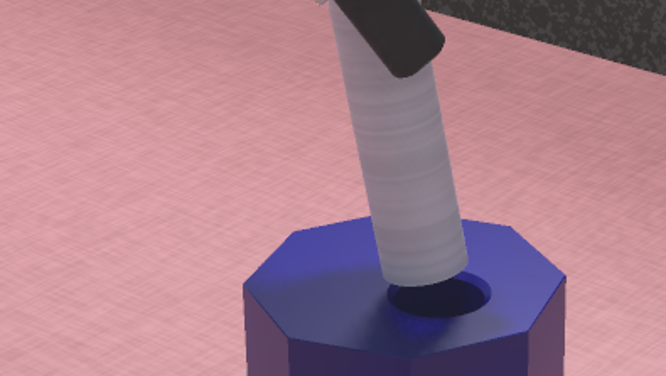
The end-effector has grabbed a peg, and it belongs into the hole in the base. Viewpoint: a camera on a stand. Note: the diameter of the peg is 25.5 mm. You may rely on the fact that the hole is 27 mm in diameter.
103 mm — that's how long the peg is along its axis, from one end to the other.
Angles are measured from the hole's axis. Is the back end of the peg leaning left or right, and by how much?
Left, 9°
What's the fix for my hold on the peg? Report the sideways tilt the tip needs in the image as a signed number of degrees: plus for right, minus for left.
-9°
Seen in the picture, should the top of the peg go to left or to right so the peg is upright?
right
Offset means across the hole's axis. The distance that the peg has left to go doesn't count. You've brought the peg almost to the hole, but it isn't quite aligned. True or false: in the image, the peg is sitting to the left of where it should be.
True
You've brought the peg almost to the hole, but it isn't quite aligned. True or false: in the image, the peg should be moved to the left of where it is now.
False
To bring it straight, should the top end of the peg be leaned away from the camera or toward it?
Lean it 2 degrees toward the camera.
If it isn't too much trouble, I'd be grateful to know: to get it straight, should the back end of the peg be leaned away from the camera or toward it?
Toward
